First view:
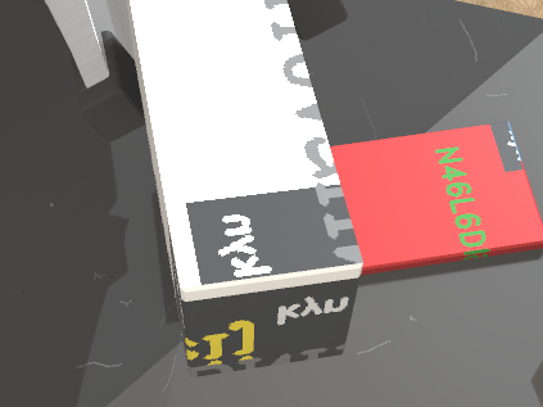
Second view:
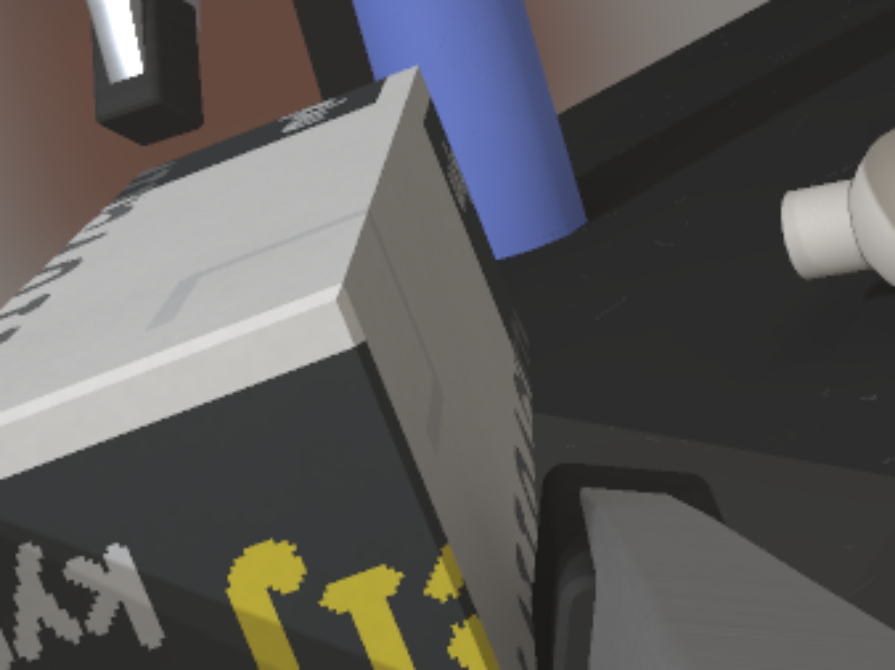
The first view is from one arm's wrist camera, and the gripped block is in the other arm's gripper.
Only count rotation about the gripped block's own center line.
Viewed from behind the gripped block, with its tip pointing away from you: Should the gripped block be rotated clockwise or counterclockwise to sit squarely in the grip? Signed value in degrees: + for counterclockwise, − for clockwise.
-26
